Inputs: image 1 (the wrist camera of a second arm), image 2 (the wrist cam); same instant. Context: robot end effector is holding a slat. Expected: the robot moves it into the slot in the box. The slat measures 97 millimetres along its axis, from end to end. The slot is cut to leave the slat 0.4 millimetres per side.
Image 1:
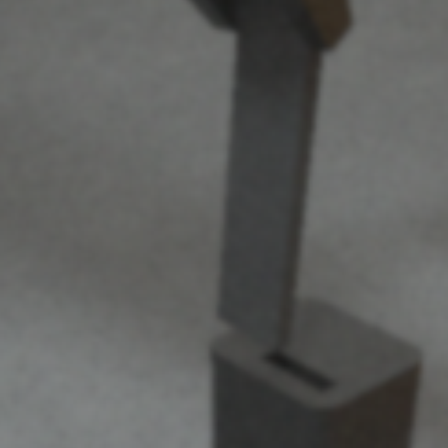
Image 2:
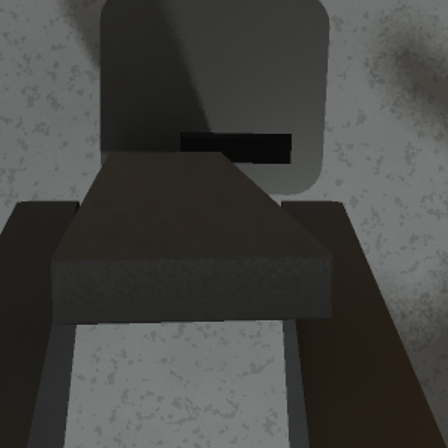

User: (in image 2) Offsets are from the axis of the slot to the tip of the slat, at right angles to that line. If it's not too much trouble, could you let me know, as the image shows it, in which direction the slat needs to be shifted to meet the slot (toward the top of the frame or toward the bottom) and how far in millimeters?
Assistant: Toward the top of the frame, 2 mm
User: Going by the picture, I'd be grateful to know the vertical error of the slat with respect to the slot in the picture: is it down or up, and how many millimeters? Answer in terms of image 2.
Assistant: Down, 2 mm
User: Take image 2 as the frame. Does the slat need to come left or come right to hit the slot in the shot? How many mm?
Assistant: Right, 13 mm
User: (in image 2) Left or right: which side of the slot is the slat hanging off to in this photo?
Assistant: left
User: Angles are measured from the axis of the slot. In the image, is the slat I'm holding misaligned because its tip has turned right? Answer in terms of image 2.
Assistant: No
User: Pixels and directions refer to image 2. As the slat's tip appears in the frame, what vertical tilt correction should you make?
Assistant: Tip tilted up
